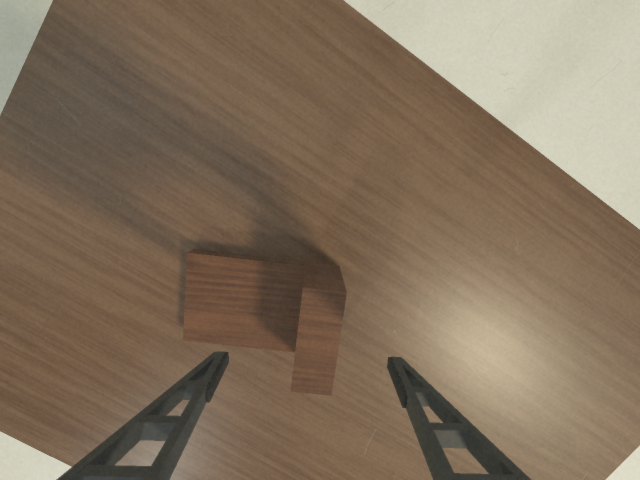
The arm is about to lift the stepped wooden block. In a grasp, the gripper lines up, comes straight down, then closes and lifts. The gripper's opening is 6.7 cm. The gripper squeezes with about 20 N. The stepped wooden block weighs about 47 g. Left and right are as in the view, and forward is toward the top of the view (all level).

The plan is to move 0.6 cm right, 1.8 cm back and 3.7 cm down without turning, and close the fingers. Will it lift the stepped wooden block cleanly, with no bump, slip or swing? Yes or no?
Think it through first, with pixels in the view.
Open fingertips: [259, 349] and [381, 353]
Their height above the table: 2.0 cm
Way in: clear.
The fingers overlap it by 2.4 cm from their tips.
Width at the pads: 1.9 cm
Once gripped, the pads press on it head-on.
Weight: about 47 g
Center of mass: [285, 312], 2.5 cm horizontally from the middle of where it's gripped
The pads can hold that.
Answer: Yes

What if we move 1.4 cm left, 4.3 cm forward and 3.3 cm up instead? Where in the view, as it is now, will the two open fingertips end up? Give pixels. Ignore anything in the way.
[141, 284] and [371, 293]

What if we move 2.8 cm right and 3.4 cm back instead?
[296, 425] and [446, 429]

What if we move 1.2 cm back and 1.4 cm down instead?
[238, 363] and [379, 367]

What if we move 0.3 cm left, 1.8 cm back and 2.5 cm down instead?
[238, 362] and [369, 366]
